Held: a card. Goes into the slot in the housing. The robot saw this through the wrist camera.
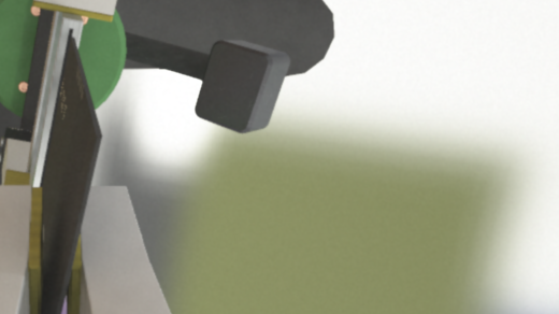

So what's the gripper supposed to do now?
It's lined up and straight, so guide it straight in.

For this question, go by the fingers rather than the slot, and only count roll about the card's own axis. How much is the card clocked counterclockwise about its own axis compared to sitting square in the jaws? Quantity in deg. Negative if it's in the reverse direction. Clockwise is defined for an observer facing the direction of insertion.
-10
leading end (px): (53, 135)
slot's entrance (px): (53, 122)
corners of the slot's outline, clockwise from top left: (68, 32), (72, 32), (40, 201), (36, 200)
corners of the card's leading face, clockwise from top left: (70, 41), (73, 42), (39, 217), (36, 216)
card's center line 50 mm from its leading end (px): (57, 206)
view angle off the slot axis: 16°
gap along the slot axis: 13 mm
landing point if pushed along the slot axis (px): (53, 122)
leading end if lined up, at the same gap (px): (53, 135)
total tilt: 1°
